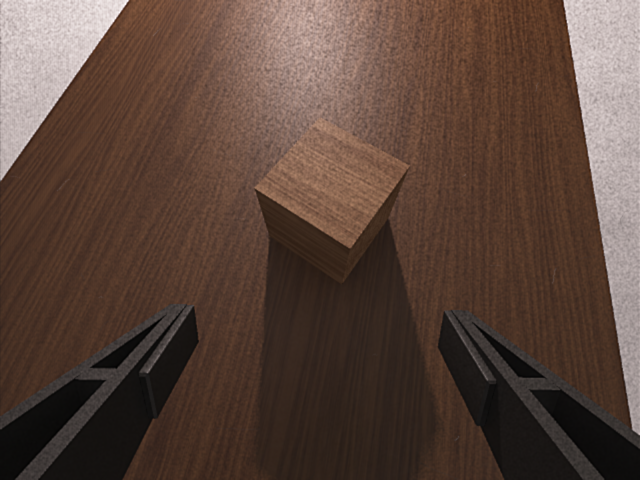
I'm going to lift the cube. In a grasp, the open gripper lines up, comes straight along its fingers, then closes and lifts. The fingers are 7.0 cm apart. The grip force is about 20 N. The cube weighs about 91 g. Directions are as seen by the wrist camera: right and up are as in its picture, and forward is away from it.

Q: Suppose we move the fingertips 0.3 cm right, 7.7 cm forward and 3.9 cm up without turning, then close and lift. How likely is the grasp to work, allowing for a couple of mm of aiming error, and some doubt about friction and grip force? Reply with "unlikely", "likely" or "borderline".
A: borderline

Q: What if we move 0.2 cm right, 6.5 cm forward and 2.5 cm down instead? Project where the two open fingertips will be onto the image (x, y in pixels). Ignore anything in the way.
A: (252, 341) and (396, 344)

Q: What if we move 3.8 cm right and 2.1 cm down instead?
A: (328, 394) and (571, 399)

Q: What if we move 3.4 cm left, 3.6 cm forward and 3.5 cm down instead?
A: (143, 388) and (320, 392)

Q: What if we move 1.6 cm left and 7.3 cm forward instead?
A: (219, 287) and (356, 290)

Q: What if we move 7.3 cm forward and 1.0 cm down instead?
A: (249, 306) and (388, 309)

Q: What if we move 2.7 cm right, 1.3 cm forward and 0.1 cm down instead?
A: (294, 315) and (508, 320)

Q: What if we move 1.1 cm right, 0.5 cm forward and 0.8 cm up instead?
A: (240, 293) and (470, 298)
